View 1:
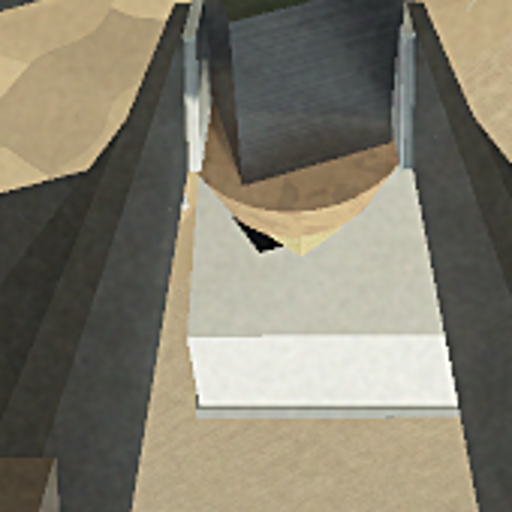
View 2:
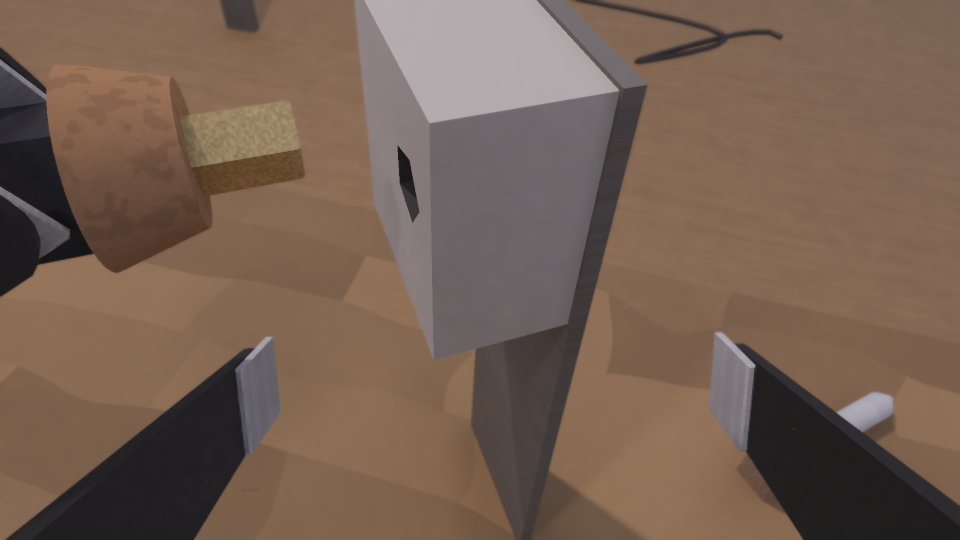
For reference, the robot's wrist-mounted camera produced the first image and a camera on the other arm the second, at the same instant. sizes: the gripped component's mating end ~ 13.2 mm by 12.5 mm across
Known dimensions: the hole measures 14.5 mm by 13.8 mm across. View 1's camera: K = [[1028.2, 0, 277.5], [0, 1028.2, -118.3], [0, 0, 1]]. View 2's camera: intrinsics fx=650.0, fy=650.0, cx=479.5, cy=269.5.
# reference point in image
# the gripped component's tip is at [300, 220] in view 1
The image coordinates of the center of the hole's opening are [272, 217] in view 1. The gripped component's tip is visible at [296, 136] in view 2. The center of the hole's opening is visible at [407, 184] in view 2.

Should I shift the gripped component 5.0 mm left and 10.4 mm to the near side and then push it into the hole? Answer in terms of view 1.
No. That move goes the wrong way. Turn the gripped component 18.0° clockwise, as seen from its rear end. Move the gripped component 5.0 mm left and 10.4 mm to the far side. Then slide it straight in.
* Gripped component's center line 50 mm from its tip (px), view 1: [298, 33]
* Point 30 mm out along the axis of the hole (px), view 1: [268, 125]
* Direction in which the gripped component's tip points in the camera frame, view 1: [0.02, 0.74, 0.68]
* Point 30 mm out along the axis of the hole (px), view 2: [233, 218]
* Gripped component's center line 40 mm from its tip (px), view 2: [26, 181]
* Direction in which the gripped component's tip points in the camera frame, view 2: [0.94, -0.22, 0.26]
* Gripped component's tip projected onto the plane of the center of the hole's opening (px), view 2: [396, 119]
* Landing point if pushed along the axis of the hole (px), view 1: [301, 269]
